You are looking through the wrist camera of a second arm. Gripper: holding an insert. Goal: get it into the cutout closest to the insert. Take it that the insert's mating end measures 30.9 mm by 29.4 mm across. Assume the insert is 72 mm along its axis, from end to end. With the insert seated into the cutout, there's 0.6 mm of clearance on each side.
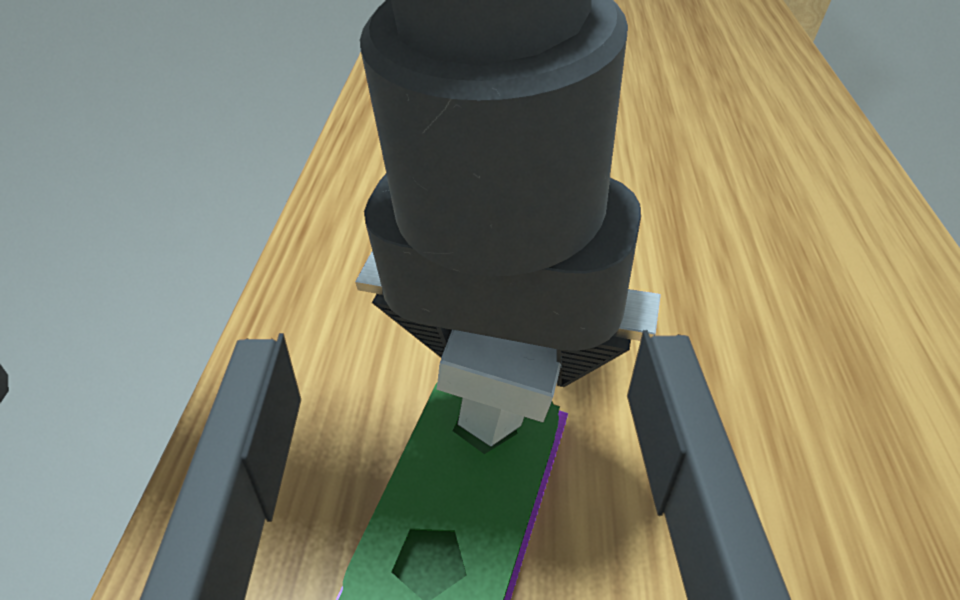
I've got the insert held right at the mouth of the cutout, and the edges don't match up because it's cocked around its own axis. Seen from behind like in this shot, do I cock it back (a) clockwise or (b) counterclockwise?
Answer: a

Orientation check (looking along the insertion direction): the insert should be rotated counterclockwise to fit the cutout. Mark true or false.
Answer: False

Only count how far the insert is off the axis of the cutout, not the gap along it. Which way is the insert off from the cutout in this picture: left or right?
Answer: right

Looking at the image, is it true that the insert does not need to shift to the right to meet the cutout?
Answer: Yes

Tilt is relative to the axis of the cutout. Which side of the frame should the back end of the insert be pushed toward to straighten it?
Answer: Left

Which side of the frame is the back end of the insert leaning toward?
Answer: Right

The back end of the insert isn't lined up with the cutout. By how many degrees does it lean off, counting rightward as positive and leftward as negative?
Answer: +5°
